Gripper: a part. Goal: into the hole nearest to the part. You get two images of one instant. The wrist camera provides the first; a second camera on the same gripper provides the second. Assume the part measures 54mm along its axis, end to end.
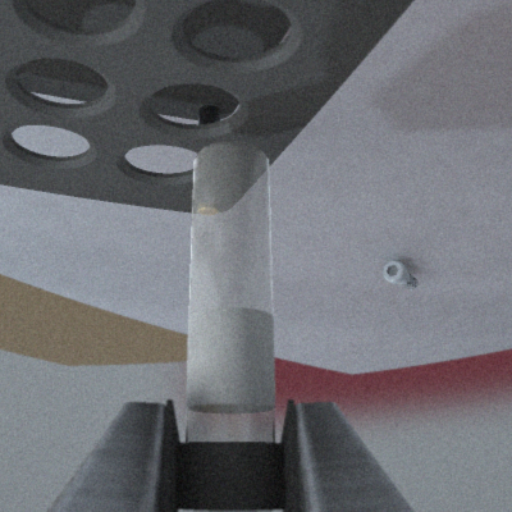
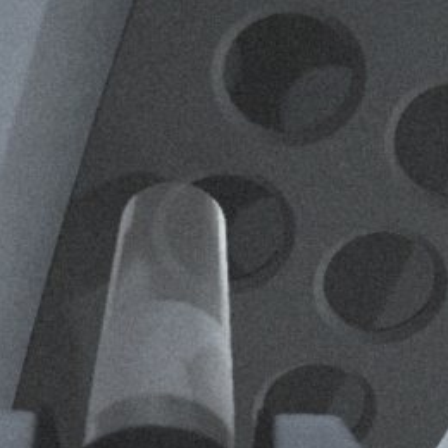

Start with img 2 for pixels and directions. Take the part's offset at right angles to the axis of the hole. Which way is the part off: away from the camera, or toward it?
toward
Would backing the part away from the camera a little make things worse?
No
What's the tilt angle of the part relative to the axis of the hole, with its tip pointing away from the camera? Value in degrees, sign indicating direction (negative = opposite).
-3
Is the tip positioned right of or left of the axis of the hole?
left
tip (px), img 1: (231, 158)
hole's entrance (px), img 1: (193, 112)
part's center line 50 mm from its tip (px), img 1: (230, 482)
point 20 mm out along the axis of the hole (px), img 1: (190, 231)
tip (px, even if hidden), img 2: (173, 224)
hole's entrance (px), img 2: (224, 232)
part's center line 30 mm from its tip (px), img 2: (163, 380)
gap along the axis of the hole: 6.2 mm
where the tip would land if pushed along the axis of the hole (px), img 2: (174, 204)
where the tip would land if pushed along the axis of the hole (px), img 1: (231, 124)
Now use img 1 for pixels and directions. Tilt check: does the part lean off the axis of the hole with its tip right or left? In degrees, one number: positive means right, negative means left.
0
